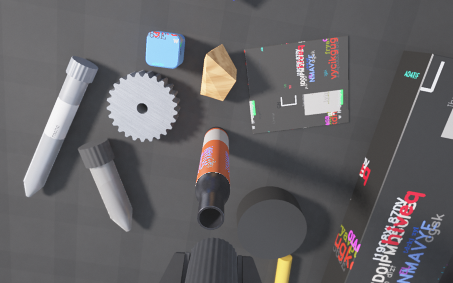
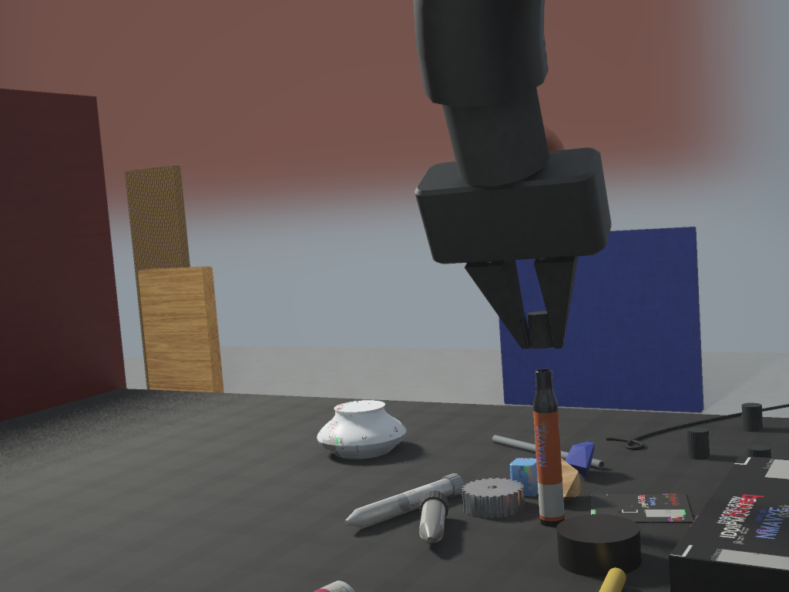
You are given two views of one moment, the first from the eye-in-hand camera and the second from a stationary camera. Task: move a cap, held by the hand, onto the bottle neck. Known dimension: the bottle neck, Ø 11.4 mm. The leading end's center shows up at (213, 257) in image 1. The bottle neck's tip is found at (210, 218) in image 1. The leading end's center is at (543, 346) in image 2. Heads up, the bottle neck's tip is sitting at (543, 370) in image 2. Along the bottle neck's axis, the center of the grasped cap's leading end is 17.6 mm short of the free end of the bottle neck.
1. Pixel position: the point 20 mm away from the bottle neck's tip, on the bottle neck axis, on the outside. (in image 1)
(208, 248)

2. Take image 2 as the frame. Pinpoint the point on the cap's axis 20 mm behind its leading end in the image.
(540, 317)

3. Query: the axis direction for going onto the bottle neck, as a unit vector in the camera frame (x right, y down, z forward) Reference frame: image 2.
[0.07, 0.99, 0.10]

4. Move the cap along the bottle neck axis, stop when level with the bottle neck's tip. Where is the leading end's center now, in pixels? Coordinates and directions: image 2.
(544, 372)

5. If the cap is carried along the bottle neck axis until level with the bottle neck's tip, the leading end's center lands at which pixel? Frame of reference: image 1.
(215, 230)

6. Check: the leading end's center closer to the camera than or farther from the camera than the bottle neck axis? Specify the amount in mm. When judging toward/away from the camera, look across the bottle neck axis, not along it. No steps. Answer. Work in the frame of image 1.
farther, 5.5 mm

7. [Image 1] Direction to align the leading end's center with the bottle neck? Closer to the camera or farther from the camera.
closer

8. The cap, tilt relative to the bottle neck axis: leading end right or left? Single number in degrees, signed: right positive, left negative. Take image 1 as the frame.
1.5

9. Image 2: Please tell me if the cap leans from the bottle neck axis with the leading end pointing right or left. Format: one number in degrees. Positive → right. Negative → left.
1.5

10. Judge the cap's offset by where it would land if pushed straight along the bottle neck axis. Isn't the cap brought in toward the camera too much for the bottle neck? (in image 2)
Yes

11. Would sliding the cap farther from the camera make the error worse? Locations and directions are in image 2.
No

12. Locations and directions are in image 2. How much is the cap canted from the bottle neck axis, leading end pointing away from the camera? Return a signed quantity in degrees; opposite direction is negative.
0.0
